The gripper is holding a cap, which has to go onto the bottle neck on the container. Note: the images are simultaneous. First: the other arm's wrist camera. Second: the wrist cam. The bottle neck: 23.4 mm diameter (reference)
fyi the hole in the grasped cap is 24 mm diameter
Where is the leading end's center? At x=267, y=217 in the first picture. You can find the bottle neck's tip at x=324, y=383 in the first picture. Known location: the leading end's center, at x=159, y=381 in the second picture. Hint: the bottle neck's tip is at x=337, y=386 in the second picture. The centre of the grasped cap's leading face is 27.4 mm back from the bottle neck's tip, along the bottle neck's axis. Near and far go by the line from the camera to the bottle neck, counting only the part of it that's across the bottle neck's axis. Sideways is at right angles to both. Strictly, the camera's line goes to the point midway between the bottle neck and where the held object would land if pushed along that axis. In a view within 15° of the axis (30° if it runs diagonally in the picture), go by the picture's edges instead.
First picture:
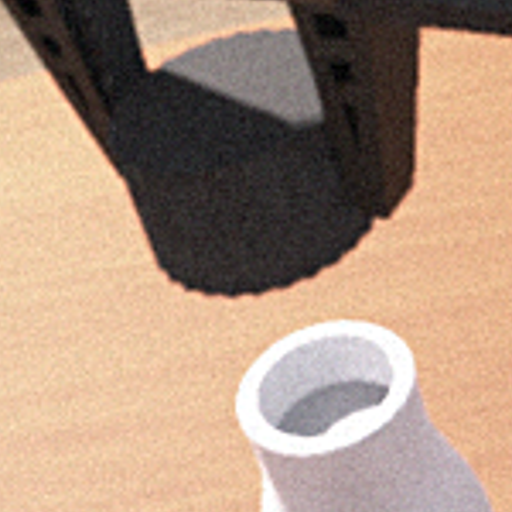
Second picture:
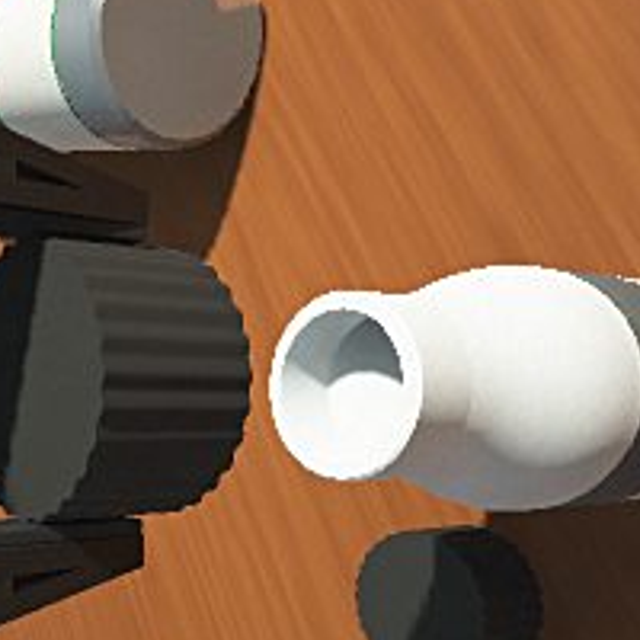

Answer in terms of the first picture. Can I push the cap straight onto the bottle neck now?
Yes. It's lined up and straight, so guide it straight on.
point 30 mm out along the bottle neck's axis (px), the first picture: x=263, y=200
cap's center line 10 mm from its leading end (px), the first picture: x=244, y=147
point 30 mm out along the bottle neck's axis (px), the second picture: x=140, y=383
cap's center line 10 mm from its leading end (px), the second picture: x=82, y=380
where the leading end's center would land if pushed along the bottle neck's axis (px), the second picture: x=337, y=384
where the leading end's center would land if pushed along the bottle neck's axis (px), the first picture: x=323, y=383
